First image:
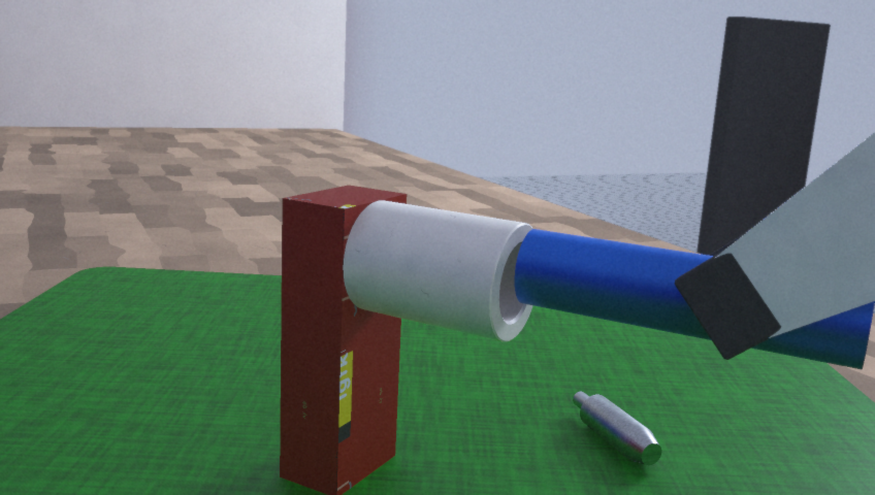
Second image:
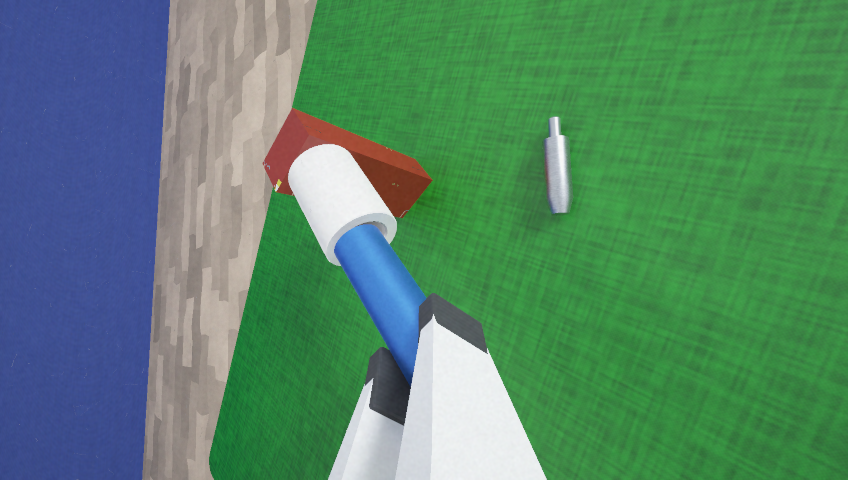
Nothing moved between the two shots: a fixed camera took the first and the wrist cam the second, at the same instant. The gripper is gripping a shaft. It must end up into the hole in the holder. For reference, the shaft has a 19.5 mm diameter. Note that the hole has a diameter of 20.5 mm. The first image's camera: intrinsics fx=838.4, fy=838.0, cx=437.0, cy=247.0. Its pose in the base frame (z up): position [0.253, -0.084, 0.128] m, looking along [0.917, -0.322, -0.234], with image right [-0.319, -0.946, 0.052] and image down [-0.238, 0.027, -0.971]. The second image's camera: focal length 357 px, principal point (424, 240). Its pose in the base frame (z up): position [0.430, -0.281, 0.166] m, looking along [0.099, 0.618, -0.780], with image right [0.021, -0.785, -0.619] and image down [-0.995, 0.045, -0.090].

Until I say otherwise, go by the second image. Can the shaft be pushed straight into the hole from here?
Not yet. Shift the shaft 2 mm right and 4 mm away from the camera. Then slide it straight in.
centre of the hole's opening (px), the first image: (517, 282)
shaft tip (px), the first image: (529, 266)
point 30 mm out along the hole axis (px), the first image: (630, 305)
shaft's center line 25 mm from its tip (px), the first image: (624, 282)
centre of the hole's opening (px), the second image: (363, 241)
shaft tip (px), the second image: (357, 243)
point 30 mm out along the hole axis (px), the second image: (398, 299)
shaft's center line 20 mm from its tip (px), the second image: (382, 281)
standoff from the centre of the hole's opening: 3 mm
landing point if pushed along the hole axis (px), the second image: (355, 238)
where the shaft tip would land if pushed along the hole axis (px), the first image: (520, 264)

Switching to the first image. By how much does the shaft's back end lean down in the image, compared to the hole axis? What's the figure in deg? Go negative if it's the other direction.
-1

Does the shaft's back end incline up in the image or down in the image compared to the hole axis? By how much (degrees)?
1 degree up

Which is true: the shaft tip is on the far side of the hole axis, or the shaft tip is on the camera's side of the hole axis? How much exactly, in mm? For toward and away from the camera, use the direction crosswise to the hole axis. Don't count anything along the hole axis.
1 mm to the camera's side

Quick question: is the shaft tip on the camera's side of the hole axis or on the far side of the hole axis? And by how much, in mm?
1 mm to the camera's side
